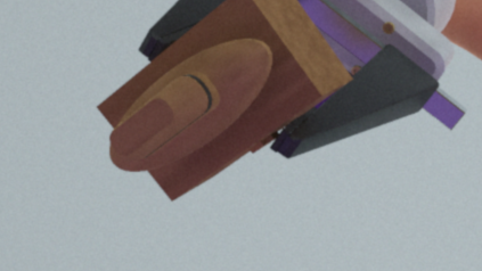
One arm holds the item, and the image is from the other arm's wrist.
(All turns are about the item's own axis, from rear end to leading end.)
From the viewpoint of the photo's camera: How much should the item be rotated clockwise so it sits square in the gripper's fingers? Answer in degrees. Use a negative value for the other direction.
-17
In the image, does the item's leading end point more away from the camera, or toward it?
Toward
